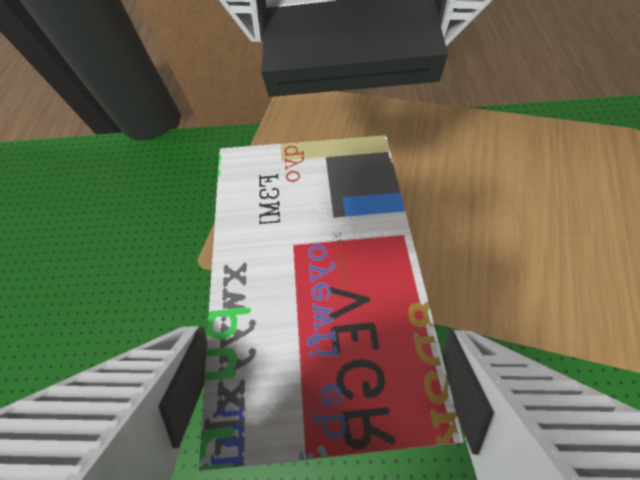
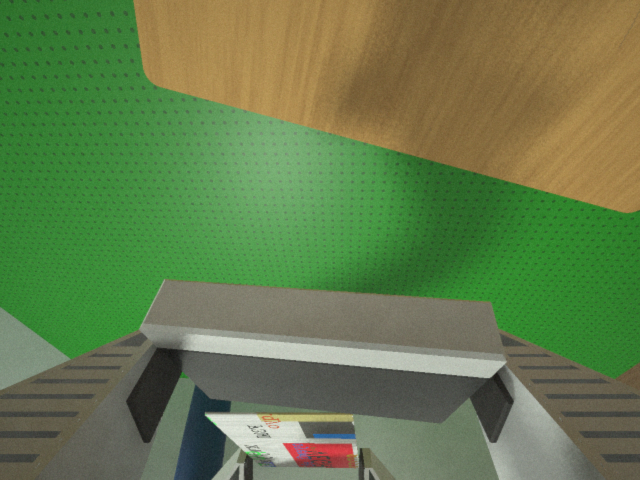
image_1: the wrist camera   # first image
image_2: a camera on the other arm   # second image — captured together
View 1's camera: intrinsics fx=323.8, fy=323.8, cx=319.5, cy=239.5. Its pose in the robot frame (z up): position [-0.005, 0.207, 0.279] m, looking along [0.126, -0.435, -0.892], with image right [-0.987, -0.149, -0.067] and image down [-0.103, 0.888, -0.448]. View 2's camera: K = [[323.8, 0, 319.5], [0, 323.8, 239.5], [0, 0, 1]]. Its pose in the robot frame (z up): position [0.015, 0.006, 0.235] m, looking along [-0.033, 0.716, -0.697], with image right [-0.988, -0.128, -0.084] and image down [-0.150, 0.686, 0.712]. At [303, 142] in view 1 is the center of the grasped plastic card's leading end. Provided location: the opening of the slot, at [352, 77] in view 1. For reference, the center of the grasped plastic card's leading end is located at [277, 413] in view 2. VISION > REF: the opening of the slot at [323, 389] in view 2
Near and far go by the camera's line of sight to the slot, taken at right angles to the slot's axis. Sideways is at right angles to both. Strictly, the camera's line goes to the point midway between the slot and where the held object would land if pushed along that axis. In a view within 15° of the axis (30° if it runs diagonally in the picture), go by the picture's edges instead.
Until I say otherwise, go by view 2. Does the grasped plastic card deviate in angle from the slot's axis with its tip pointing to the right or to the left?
Left
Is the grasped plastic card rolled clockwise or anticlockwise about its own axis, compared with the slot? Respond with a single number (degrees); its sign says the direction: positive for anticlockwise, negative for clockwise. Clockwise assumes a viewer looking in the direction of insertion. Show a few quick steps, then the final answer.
Across its tip, its midline runs from [208, 413] to [348, 413]
Matched to the slot, that would run from [210, 407] to [348, 419]
So it's rolled about 4° clockwise
Answer: -4
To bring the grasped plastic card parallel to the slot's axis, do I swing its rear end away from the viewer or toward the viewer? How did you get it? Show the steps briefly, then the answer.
Tip at [277, 413]
50 mm back along its center line: [299, 449]
If it were straight, that would be at [292, 440]
The difference has a component of 11.7 px toward the viewer
At about 2.4 px/mm, that's 11.7 / 2.4 = 4.9 mm
Its rear end leans asin(4.9 / 50) = 6° that way, so its tip points away from the viewer
Answer: Away
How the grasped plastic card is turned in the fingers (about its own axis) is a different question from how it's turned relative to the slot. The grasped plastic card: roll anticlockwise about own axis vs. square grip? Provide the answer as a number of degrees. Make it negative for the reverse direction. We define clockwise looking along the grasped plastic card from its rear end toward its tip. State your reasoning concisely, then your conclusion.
Across its tip, its midline runs from [208, 413] to [348, 413]
Square in the fingers, that would run from [208, 413] to [348, 413]
So it's rolled about 0°
Answer: 0
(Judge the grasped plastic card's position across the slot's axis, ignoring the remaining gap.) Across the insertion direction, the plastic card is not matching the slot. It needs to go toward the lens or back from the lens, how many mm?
Toward the lens, 7.1 mm.
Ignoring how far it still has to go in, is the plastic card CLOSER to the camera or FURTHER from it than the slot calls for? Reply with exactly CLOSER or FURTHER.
FURTHER
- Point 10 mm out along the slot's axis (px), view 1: [354, 97]
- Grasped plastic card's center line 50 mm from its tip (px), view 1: [317, 288]
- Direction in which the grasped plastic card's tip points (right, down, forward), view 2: [-0.11, -0.71, -0.70]
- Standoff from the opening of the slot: 28.9 mm
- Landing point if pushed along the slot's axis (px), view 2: [263, 388]
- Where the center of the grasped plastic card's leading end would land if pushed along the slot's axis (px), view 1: [303, 78]
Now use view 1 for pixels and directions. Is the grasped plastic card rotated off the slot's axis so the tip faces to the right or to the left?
Left
